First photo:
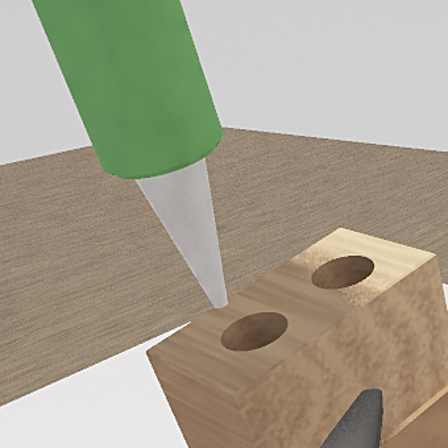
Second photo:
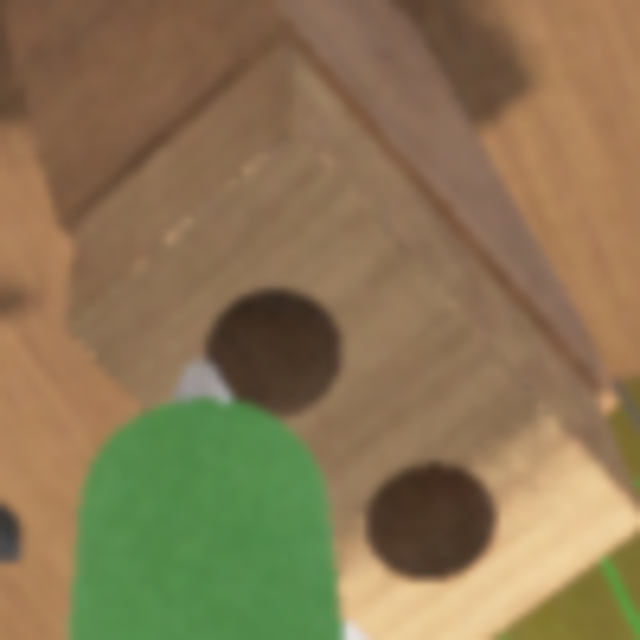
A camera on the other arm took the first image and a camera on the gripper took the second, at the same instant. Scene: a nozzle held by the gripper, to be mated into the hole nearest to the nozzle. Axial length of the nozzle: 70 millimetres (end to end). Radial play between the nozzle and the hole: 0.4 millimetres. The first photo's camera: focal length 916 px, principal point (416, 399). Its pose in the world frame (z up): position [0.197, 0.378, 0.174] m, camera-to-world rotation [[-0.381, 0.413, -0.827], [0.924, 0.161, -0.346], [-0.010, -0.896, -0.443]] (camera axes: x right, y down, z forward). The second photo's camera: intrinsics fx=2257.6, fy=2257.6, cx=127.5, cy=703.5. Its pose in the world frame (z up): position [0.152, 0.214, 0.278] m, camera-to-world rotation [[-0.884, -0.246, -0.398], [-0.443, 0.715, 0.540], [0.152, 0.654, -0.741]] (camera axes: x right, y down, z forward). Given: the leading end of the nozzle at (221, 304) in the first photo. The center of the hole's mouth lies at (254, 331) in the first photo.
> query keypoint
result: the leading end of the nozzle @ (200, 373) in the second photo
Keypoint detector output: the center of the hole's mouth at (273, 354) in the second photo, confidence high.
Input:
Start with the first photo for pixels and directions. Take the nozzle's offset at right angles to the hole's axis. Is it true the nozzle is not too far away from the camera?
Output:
Yes

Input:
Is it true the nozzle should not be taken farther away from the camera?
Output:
No

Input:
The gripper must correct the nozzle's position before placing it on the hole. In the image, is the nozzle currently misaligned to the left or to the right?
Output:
To the left

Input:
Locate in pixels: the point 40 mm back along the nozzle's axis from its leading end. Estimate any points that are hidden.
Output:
(130, 60)

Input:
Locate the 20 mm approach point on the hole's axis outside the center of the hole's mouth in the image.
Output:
(218, 230)

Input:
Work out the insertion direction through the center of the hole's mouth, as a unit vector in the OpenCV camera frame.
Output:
[0.19, 0.78, 0.59]

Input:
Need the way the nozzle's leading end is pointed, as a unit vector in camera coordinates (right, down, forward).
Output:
[0.19, 0.78, 0.59]

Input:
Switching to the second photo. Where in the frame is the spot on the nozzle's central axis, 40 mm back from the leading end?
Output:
(205, 595)

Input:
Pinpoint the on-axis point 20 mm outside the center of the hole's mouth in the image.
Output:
(281, 447)

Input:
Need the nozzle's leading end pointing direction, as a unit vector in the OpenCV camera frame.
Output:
[0.02, -0.50, 0.86]

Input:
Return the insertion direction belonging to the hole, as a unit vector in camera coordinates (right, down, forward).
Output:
[0.02, -0.50, 0.86]

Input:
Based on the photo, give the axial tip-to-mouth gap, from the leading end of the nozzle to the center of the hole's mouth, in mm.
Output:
10.0 mm

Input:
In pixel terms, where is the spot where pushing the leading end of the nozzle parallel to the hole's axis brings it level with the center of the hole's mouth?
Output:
(199, 330)

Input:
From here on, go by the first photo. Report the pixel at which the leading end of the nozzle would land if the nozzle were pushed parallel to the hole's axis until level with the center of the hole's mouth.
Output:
(239, 353)
